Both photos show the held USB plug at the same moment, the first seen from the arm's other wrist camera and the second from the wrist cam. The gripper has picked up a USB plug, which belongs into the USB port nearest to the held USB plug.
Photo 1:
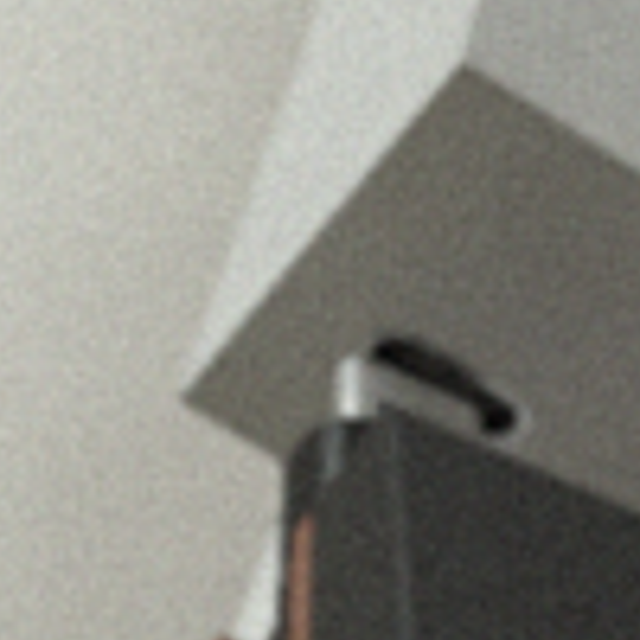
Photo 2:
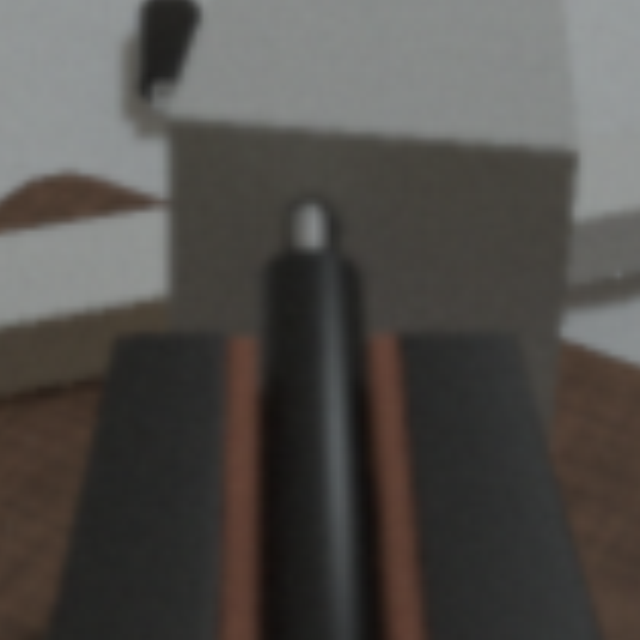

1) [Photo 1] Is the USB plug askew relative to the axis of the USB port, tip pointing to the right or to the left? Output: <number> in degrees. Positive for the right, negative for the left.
-10

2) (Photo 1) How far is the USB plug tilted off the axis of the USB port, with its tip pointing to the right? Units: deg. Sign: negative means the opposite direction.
-10
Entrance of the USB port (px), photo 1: [443, 387]
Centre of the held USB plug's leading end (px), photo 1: [406, 394]
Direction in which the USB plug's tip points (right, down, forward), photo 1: [0.06, -0.50, 0.87]
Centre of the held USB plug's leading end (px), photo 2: [309, 247]
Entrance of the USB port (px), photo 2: [311, 254]
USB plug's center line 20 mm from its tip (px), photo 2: [315, 458]
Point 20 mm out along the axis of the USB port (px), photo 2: [283, 425]
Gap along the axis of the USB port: 2.0 mm
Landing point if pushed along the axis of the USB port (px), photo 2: [312, 232]
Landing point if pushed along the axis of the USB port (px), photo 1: [412, 369]
